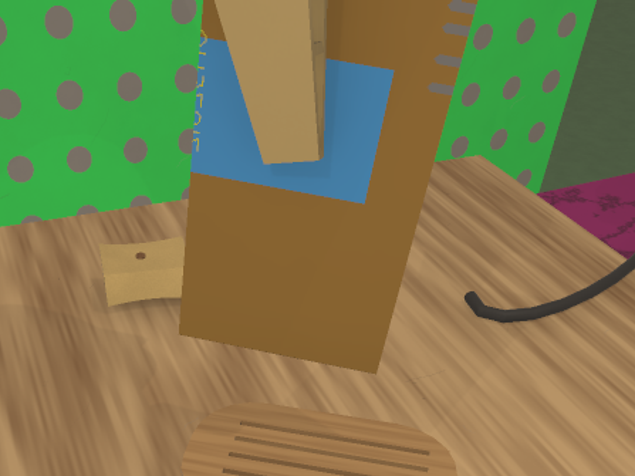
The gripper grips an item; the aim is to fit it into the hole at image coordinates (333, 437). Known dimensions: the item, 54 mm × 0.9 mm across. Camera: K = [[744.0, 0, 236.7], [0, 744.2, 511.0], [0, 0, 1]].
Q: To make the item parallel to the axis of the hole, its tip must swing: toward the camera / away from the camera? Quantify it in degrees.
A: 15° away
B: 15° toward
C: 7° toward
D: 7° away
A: D
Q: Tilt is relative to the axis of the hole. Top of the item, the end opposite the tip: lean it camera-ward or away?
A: Camera-ward
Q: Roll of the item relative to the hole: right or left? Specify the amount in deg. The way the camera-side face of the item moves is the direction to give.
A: Right, 2°
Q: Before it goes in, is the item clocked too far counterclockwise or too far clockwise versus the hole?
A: counterclockwise
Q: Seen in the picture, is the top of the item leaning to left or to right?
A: right
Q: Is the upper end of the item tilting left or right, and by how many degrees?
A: Right, 6 degrees
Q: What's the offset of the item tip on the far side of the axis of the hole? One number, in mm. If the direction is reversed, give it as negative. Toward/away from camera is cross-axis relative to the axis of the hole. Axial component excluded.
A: 3
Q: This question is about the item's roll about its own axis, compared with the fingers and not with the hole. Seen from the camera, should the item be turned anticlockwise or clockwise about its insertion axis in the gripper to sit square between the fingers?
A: Clockwise
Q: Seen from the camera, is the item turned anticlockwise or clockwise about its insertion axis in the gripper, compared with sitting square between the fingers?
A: Anticlockwise
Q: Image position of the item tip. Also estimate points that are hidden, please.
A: x=276, y=353
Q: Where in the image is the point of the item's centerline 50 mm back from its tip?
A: x=310, y=154
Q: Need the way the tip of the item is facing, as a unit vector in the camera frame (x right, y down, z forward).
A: [-0.12, 0.76, 0.64]
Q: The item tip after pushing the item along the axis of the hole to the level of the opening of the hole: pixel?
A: x=273, y=426
